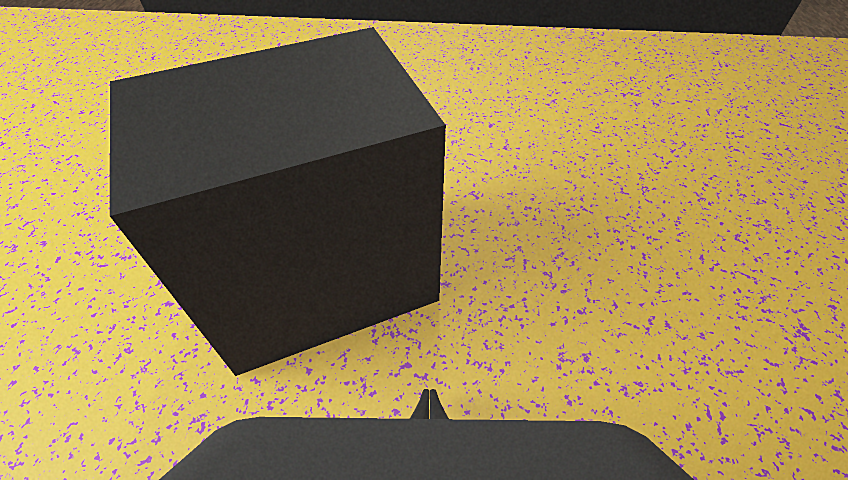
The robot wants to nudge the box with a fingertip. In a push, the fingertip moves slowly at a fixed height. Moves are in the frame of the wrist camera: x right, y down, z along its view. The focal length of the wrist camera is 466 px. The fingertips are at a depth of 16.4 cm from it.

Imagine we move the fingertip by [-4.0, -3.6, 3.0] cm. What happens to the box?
It slides along with almost no turn.

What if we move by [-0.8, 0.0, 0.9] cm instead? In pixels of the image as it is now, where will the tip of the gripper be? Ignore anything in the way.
[406, 388]
